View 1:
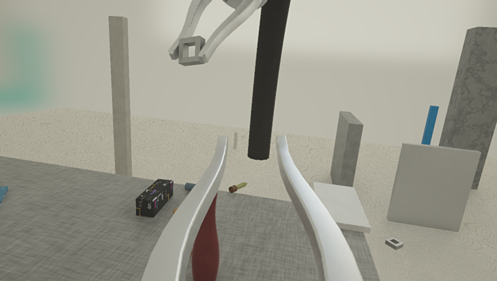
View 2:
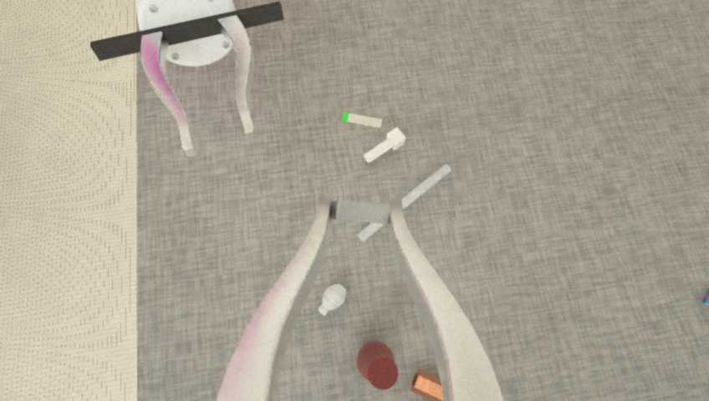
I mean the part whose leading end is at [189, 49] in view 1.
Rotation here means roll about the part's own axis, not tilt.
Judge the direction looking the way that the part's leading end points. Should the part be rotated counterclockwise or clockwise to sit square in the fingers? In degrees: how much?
9° counterclockwise
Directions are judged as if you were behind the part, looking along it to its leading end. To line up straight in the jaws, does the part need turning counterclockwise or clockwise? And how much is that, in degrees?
9° counterclockwise
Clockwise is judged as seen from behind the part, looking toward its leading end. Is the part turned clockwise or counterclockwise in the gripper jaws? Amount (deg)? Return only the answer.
9° clockwise
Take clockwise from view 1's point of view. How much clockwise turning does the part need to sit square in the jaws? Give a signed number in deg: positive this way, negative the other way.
9
